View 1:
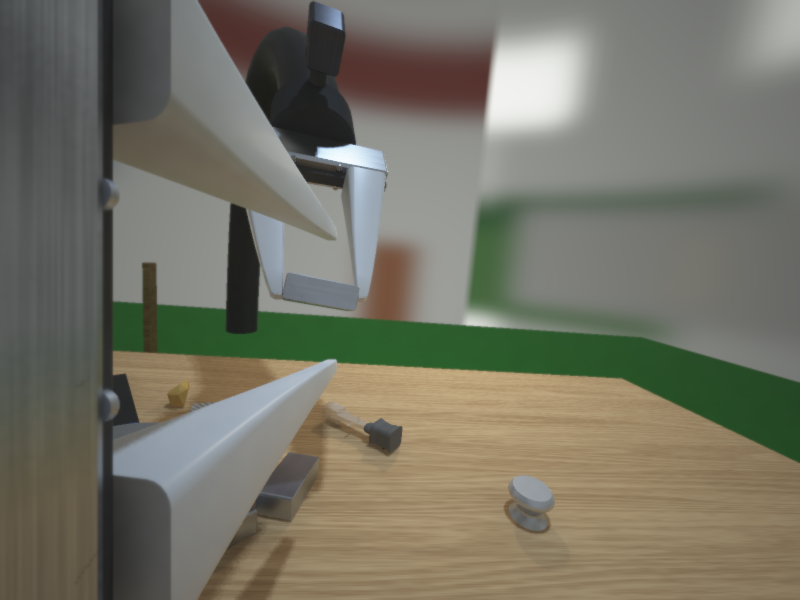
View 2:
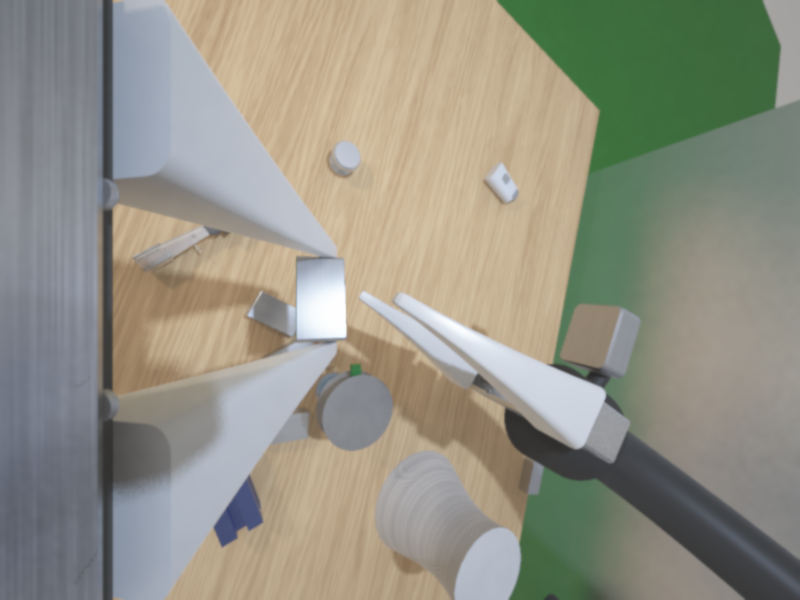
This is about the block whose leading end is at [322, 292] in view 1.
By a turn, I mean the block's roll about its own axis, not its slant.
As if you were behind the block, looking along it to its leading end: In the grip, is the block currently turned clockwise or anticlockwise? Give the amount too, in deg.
8 deg anticlockwise
